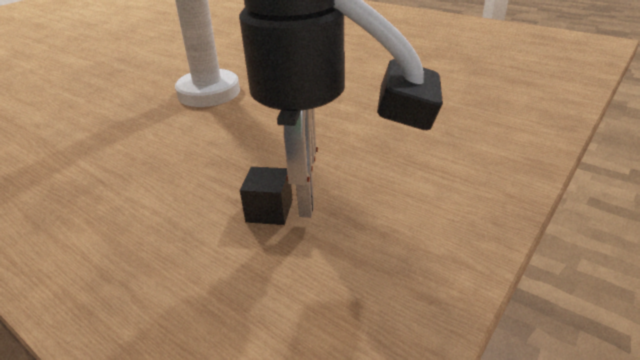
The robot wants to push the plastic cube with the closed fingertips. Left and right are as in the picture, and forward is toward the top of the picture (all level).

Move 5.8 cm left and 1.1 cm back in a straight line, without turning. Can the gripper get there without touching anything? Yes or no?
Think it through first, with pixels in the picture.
Path of the gripper's tip: [306, 211] to [240, 221]
Height above the table: 1.5 cm to 1.5 cm
After 1.6 cm, a finger hits the plastic cube at [283, 185].
Answer: No
